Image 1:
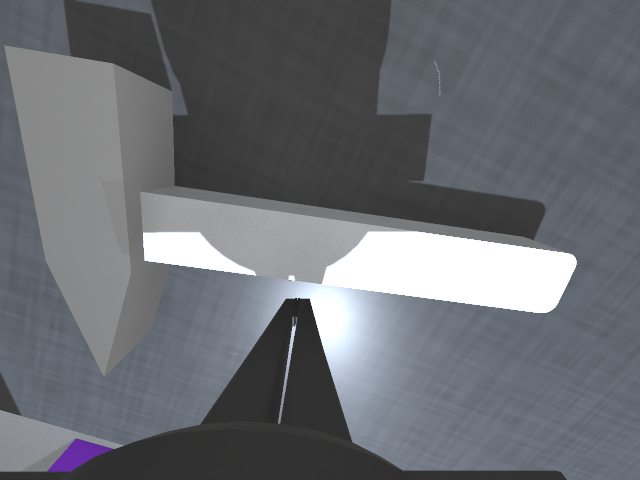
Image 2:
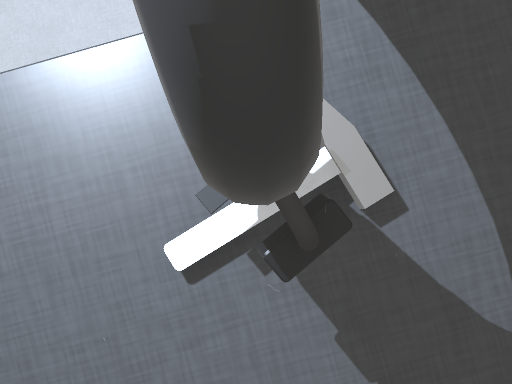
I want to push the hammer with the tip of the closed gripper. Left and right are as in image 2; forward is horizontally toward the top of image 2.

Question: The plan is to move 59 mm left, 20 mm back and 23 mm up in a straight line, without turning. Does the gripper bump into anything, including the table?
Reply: No
